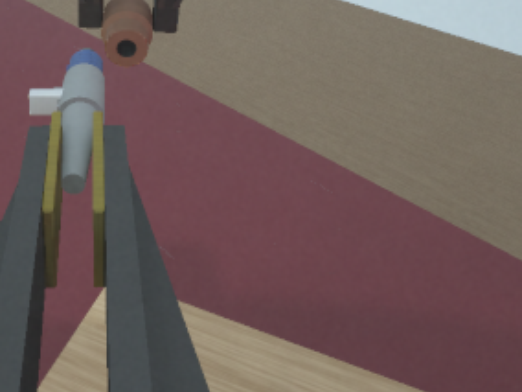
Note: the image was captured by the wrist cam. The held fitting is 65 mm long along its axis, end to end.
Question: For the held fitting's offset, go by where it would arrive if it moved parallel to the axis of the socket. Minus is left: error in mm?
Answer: -12 mm
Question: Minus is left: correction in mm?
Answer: 12 mm
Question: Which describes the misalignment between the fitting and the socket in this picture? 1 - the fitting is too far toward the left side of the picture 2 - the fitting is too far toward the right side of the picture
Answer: 1
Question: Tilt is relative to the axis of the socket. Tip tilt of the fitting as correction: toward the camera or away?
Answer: As correction, the tip should be tilted 5.0° toward the camera.
